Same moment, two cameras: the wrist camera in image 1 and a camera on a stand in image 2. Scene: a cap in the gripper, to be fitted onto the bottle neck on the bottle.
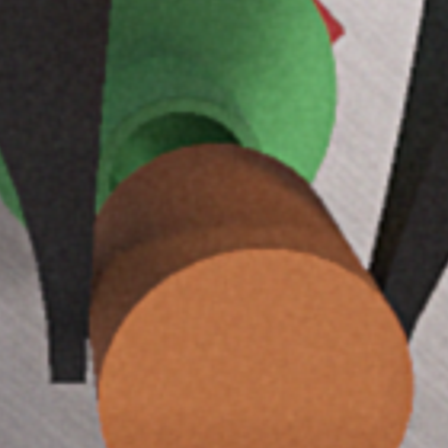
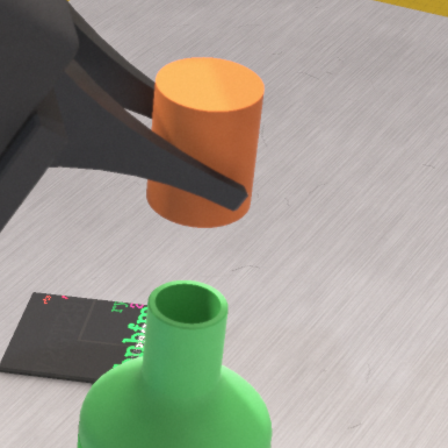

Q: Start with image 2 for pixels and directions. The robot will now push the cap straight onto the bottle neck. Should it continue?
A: Yes. It's lined up and straight, so push it straight on.
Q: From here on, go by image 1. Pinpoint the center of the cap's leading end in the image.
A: [210, 268]
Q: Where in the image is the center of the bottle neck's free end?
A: [180, 182]
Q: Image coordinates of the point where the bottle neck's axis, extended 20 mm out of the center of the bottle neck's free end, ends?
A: [203, 250]
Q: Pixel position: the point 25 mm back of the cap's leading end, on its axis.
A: [255, 396]
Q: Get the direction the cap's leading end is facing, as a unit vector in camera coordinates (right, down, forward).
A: [-0.01, -0.39, 0.92]
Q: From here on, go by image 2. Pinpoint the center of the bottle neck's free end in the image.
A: [188, 303]
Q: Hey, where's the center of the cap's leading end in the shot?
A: [198, 199]
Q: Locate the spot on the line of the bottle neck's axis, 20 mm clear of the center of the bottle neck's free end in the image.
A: [196, 220]
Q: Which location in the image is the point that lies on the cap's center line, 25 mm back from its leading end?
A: [209, 85]
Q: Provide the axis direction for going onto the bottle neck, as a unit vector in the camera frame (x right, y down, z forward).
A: [-0.07, 0.86, 0.51]
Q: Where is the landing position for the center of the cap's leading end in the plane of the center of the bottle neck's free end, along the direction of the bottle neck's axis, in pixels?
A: [187, 303]
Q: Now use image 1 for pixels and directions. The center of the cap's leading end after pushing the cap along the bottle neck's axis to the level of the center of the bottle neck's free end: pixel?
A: [181, 181]
